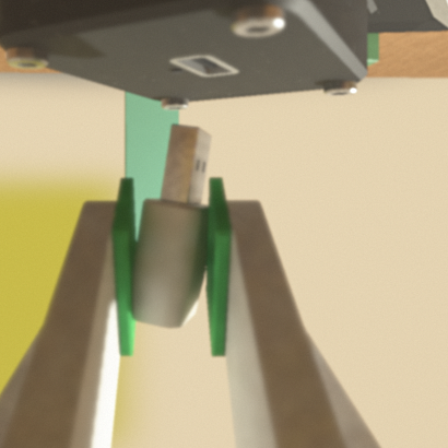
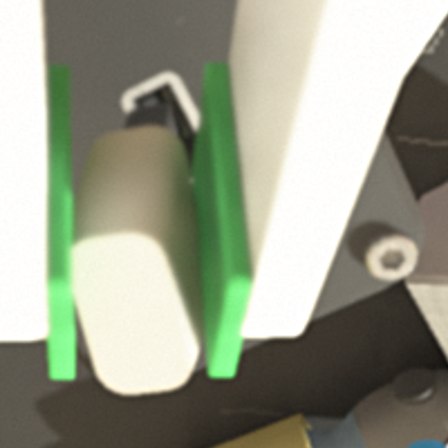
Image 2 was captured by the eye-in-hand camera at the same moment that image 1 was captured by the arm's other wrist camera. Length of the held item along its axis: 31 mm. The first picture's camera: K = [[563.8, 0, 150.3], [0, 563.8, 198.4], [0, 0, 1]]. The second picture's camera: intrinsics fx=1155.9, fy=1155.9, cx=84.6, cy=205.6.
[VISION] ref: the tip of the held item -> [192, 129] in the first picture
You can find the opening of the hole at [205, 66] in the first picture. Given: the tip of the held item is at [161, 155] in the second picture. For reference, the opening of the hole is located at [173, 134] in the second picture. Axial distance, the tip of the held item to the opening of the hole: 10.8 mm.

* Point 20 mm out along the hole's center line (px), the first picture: [206, 186]
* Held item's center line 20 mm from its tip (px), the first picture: [174, 250]
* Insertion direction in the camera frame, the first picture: [0.00, -1.00, 0.00]
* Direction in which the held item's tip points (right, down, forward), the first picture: [0.15, -0.99, -0.04]
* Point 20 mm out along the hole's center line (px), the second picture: [189, 213]
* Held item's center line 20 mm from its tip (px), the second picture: [142, 250]
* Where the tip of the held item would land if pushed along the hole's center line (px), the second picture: [154, 116]
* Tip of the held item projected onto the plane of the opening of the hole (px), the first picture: [192, 63]
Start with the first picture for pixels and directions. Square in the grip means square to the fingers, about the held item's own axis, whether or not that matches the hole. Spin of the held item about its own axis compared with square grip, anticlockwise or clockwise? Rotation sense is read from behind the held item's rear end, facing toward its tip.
Anticlockwise
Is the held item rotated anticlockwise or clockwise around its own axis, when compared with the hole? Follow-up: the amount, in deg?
14° clockwise
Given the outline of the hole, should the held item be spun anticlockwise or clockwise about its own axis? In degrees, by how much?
14° anticlockwise
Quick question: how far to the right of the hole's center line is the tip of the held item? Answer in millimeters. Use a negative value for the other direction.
-2.2
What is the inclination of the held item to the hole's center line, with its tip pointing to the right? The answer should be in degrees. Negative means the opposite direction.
9
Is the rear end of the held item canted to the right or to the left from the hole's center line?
Left
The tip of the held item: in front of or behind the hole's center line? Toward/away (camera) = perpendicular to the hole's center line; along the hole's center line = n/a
In front
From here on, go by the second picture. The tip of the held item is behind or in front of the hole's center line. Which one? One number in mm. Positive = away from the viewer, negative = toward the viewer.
-2.6
